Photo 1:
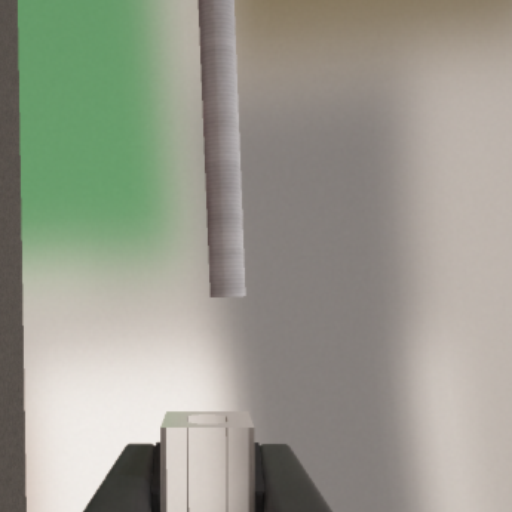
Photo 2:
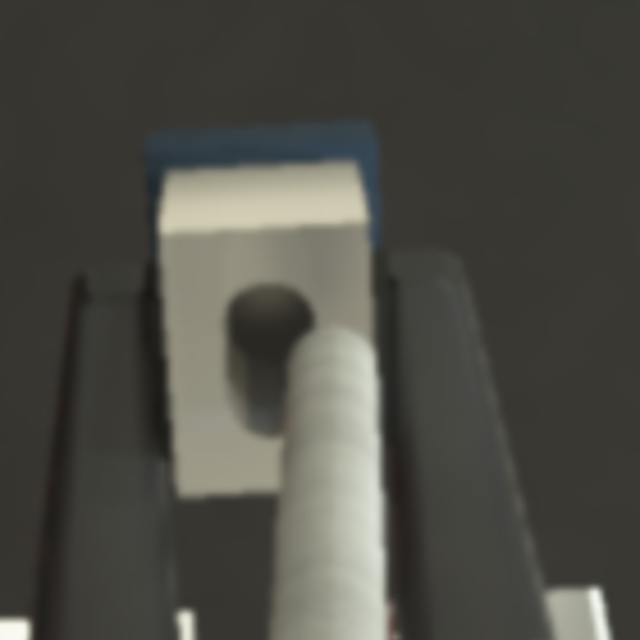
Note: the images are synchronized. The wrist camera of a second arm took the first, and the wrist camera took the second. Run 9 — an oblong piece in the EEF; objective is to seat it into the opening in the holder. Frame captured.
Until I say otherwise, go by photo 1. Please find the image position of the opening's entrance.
(207, 419)
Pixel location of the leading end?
(228, 296)
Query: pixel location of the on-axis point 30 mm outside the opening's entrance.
(206, 221)
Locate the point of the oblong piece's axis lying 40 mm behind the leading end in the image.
(217, 33)
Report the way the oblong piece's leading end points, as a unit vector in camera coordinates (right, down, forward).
[0.04, 1.00, 0.06]
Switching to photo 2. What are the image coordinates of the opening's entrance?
(271, 361)
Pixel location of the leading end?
(329, 405)
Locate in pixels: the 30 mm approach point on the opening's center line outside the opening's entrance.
(277, 515)
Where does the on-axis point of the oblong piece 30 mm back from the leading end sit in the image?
(325, 606)
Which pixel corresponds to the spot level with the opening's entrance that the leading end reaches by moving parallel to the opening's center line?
(319, 321)
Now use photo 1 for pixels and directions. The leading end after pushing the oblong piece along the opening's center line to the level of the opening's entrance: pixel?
(228, 416)
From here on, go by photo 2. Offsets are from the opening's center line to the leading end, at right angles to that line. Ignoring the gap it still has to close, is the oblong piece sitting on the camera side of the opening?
Yes
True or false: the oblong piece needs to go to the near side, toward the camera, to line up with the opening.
False
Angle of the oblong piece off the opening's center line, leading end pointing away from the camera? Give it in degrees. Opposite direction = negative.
-1.0
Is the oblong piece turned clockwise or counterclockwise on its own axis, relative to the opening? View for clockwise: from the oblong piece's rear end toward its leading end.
clockwise
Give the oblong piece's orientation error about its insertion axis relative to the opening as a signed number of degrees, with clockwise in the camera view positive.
7.3°
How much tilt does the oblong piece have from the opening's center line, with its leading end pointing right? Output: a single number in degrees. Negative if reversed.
2.2
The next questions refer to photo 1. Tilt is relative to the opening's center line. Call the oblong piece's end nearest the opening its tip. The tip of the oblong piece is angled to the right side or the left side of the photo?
It is angled to the right side.
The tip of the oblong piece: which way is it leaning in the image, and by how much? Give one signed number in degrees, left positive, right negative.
-2.2°
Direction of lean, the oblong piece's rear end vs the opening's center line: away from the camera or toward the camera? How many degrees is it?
toward, 1.1 degrees
